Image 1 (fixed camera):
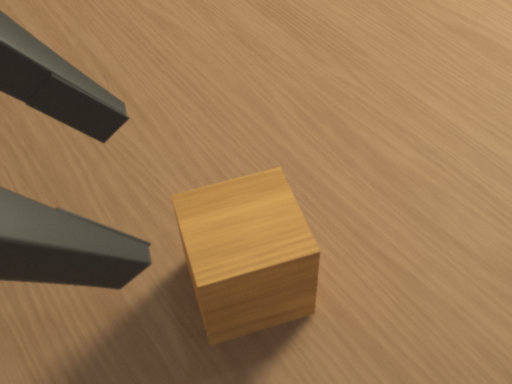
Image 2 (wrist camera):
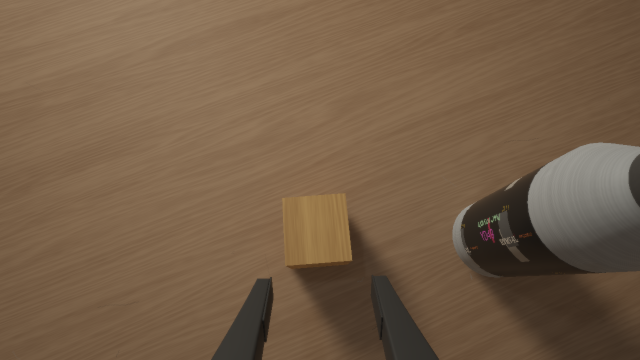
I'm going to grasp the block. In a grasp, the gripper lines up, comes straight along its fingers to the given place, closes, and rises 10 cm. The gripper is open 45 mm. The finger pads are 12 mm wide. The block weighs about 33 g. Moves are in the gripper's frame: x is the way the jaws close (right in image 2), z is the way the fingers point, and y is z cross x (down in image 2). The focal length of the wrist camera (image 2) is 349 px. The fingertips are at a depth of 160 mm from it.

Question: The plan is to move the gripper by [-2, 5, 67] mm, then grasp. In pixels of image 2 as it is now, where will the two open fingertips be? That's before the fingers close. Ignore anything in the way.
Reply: [281, 222] and [352, 220]

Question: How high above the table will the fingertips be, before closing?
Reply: 14 mm

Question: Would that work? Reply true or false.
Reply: true

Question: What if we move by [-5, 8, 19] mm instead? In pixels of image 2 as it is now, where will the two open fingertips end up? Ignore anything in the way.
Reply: [267, 274] and [355, 272]

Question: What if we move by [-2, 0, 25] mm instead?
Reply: [274, 255] and [360, 253]

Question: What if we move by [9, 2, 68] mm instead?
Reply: [299, 218] and [369, 216]

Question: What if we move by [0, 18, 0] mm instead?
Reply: [275, 317] and [369, 314]
